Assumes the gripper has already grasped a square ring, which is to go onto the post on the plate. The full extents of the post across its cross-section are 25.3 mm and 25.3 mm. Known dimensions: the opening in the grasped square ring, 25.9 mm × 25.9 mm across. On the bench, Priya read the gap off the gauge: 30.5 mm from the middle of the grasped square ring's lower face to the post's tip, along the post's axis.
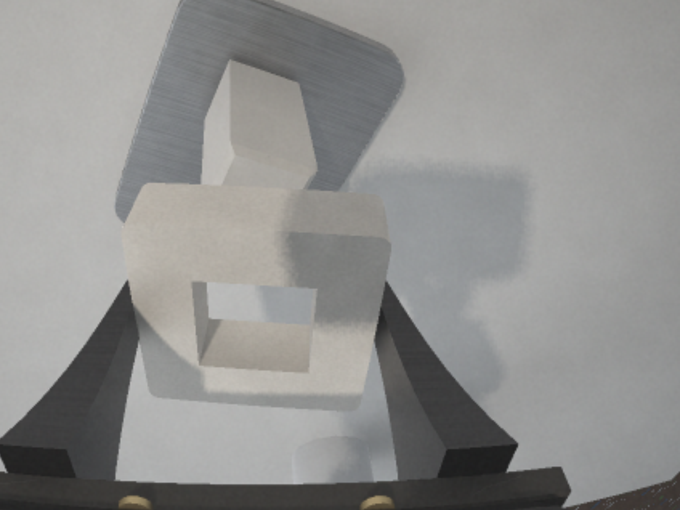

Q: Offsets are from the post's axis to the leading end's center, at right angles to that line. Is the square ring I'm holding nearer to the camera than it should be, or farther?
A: It's farther than it should be.
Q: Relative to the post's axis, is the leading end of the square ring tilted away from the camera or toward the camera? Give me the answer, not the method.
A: Away
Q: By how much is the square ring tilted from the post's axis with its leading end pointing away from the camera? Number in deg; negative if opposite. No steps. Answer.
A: 8
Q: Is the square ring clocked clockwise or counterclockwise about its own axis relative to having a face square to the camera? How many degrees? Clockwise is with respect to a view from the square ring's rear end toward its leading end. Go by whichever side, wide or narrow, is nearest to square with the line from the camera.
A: 5 degrees counterclockwise
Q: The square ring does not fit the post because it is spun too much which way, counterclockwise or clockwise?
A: counterclockwise
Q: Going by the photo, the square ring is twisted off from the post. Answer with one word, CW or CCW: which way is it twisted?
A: CCW
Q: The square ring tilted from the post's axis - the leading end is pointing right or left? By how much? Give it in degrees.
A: 7 degrees right
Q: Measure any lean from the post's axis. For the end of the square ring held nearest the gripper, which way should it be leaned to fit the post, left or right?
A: right
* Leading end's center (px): (259, 282)
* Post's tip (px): (257, 196)
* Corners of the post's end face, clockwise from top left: (235, 155), (309, 177), (277, 233), (208, 213)
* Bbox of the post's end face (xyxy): [208, 155, 309, 233]
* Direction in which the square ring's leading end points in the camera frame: [0.09, -0.64, 0.77]
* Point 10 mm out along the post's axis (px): (259, 219)
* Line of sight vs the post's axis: 38 degrees
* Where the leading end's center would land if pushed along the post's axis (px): (254, 202)
